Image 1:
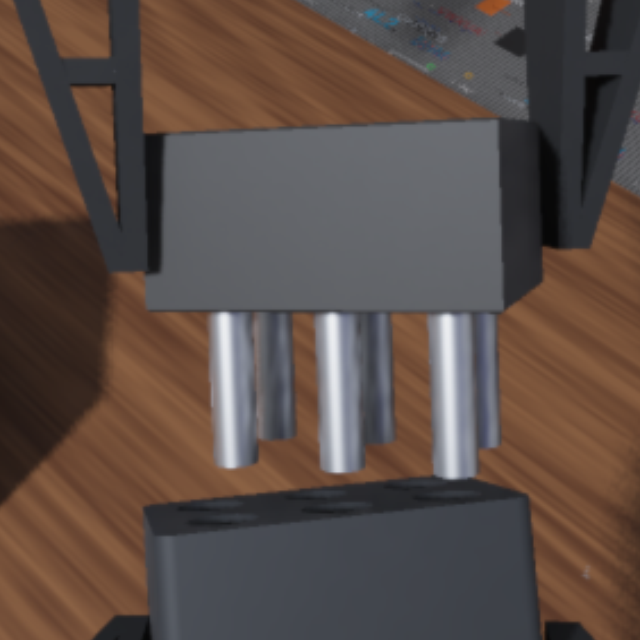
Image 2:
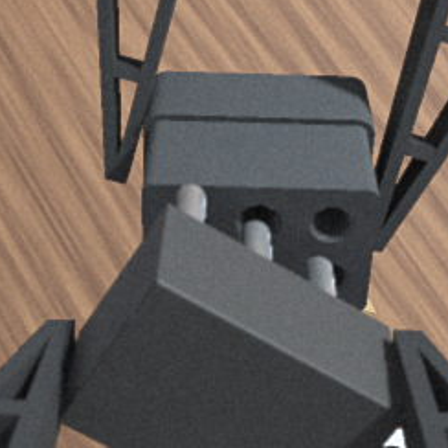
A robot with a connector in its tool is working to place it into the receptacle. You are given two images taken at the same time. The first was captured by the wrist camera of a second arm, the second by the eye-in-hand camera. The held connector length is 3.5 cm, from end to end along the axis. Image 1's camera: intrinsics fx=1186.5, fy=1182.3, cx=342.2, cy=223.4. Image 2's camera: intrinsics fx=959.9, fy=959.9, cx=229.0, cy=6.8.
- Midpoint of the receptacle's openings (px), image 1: (325,501)
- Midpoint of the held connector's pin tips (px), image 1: (360,452)
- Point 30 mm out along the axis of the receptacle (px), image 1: (305,229)
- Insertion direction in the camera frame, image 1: [0.08, 0.99, -0.10]
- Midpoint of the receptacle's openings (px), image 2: (257,250)
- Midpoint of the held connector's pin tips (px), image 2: (234,261)
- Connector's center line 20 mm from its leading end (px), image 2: (233,341)
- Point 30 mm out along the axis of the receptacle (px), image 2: (260,399)
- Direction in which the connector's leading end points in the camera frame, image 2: [0.01, -0.31, 0.95]
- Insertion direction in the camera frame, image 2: [0.01, -0.46, 0.89]
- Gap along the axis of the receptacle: 5.0 mm
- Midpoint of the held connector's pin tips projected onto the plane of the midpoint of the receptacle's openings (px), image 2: (234,240)
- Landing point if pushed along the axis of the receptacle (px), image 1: (363,499)
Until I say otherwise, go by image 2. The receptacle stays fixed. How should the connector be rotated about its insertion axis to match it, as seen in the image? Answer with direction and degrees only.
counterclockwise 31 degrees
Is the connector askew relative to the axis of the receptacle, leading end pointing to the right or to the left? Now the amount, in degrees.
0 degrees
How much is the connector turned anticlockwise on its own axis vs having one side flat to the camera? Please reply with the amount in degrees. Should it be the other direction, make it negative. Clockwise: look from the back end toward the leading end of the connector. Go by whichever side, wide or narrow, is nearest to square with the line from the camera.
-32
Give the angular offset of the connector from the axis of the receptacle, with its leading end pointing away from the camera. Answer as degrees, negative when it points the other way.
+9
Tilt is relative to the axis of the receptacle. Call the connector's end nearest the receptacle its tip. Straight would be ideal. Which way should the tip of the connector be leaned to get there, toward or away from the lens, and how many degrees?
Toward the lens, 9°
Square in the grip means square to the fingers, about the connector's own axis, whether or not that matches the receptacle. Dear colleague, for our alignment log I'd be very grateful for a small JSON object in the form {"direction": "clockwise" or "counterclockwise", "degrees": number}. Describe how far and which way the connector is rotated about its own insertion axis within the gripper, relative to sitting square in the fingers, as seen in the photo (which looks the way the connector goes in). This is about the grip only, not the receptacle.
{"direction": "clockwise", "degrees": 31}
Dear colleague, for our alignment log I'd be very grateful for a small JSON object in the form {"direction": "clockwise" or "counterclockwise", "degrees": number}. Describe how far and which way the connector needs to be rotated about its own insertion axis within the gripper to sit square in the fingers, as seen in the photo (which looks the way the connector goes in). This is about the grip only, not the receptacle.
{"direction": "counterclockwise", "degrees": 31}
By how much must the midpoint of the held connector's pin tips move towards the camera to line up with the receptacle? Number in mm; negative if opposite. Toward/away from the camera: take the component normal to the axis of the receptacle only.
-2.2
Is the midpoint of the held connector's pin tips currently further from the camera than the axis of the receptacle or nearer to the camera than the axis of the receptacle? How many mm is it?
2.2 mm nearer
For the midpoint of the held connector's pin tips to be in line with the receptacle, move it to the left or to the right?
Right
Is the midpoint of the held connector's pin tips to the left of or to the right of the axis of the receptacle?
Left
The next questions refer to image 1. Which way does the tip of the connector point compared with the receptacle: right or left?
Left
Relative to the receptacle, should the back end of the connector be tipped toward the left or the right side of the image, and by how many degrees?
Toward the left side, 2 degrees
